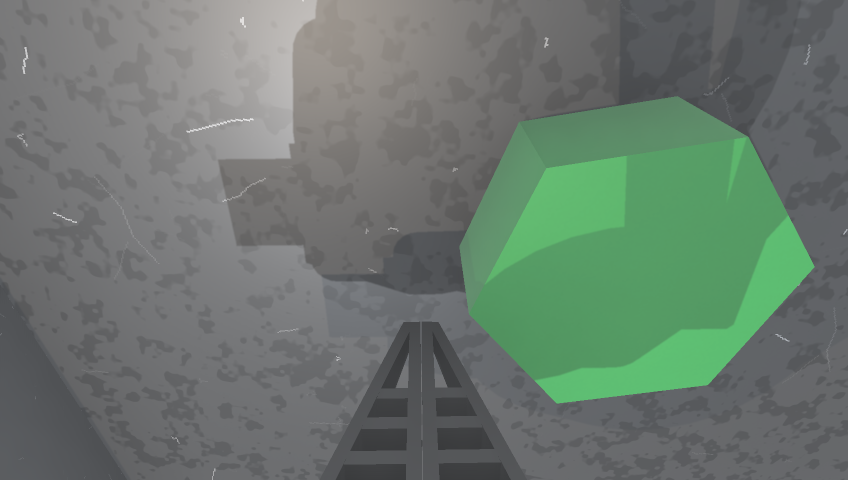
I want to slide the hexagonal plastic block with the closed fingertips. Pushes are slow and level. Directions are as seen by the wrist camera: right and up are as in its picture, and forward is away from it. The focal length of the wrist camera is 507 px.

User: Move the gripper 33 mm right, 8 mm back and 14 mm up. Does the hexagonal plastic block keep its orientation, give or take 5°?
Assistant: Yes
